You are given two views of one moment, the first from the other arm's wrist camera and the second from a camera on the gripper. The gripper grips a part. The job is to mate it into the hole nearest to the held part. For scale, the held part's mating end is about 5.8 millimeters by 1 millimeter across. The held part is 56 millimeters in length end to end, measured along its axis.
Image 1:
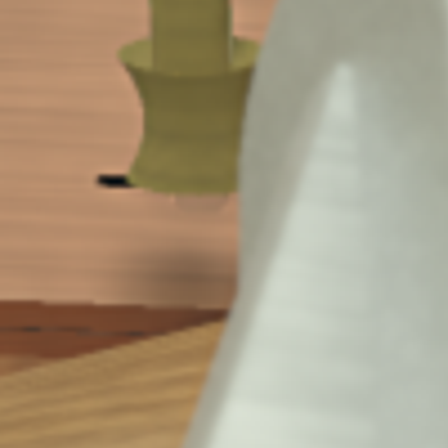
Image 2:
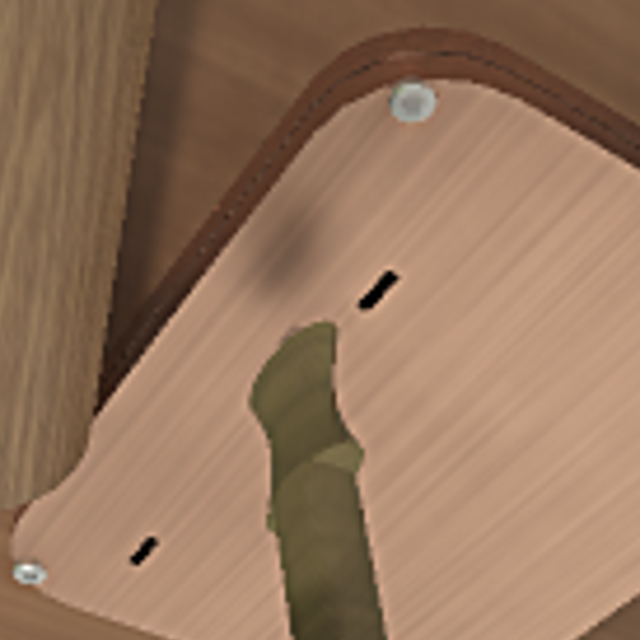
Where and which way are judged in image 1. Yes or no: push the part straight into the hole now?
No. Swing the part's rear end 3.3° right and 6.1° to the near side, pivoting on its tip. Move the part 8 mm left and 7 mm to the far side. Then guide it straight in.

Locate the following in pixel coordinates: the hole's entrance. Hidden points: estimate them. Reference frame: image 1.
[125, 181]

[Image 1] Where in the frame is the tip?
[201, 210]

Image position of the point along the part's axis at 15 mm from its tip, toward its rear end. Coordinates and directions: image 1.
[195, 103]

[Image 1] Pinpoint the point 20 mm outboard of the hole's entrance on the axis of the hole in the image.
[125, 53]

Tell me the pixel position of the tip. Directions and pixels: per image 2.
[286, 336]

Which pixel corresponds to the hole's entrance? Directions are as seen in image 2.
[377, 291]

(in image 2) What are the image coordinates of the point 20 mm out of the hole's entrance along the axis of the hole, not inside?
[386, 429]

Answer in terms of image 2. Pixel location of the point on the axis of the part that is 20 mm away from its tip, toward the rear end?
[311, 476]

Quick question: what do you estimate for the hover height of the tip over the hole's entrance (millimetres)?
3 mm

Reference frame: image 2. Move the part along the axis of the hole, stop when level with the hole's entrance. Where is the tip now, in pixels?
[286, 316]

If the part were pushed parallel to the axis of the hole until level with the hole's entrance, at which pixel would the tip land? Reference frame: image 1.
[200, 229]
